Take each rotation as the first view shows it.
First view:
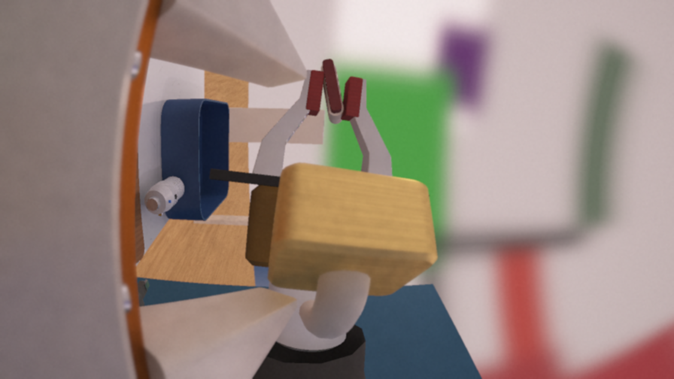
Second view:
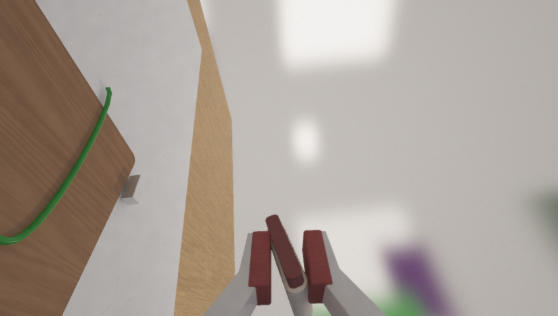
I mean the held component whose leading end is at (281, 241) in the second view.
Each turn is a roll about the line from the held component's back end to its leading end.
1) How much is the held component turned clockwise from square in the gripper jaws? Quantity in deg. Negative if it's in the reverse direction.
-17
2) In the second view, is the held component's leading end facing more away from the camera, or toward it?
Toward
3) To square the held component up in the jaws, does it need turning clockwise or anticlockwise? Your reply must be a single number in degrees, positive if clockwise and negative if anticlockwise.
+17
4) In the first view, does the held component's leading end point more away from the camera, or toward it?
Toward
